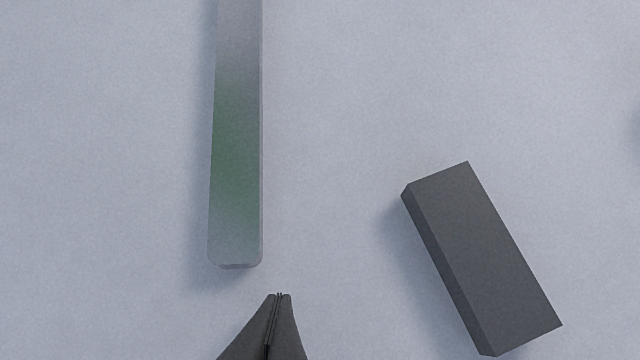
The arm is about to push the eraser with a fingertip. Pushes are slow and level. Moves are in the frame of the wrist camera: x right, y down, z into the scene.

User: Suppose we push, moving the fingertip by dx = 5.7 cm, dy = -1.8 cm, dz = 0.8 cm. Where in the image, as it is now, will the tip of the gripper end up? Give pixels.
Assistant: (458, 245)

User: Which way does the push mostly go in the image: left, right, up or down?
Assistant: right

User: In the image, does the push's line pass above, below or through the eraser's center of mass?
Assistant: Above it

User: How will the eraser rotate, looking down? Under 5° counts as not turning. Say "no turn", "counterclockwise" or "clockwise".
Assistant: clockwise
